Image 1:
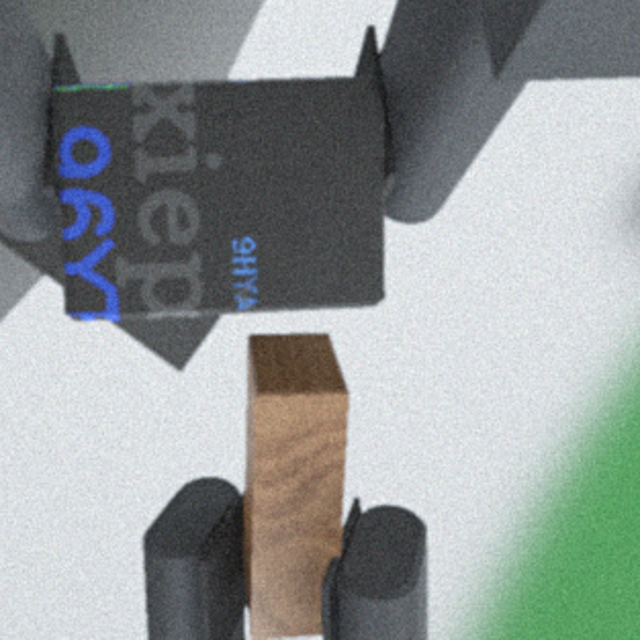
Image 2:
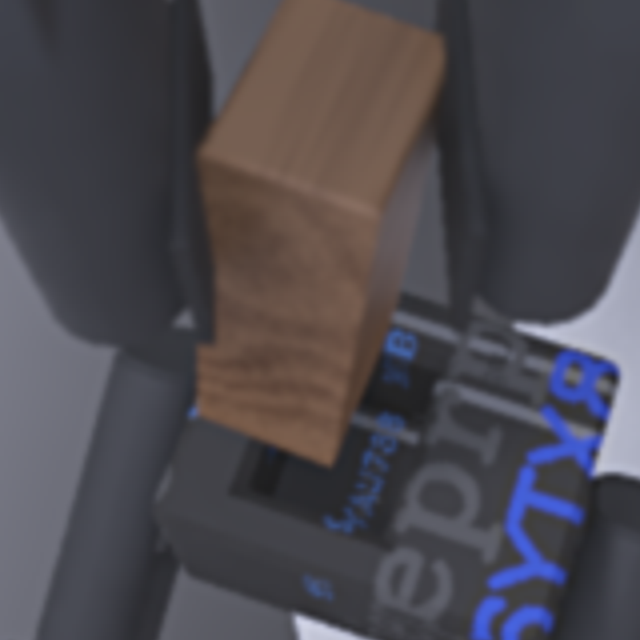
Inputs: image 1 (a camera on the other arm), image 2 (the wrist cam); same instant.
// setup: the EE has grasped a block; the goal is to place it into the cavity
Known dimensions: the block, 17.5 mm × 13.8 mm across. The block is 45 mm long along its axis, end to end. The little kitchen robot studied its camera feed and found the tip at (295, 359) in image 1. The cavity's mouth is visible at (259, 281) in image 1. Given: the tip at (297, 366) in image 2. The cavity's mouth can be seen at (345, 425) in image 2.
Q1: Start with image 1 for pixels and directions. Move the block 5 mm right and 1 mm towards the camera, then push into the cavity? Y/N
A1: No. That move goes the wrong way. Tilt the block's back end 3° right and 9° towards the camera, pivoting on its tip. Move the block 5 mm left and 1 mm towards the camera. Then slide it straight in.
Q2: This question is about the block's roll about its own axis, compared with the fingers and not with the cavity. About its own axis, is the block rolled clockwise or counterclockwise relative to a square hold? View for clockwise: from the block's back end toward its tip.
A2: clockwise
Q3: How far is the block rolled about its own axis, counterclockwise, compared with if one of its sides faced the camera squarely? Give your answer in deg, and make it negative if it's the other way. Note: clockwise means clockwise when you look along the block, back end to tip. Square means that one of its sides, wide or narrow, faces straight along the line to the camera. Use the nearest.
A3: -8
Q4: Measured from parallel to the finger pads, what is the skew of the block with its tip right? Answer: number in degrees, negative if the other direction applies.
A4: 6
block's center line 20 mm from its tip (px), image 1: (291, 469)
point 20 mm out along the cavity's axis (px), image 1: (263, 407)
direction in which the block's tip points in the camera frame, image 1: [0.02, -0.96, -0.26]
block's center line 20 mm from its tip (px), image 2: (311, 264)
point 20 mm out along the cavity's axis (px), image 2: (343, 366)
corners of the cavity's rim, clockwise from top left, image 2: (308, 324), (441, 368), (384, 534), (245, 485)
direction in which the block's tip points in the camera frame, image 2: [-0.12, 0.54, 0.83]
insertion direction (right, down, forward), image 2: [-0.03, 0.42, 0.91]
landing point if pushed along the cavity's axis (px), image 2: (302, 404)
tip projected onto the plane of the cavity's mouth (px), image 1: (293, 278)
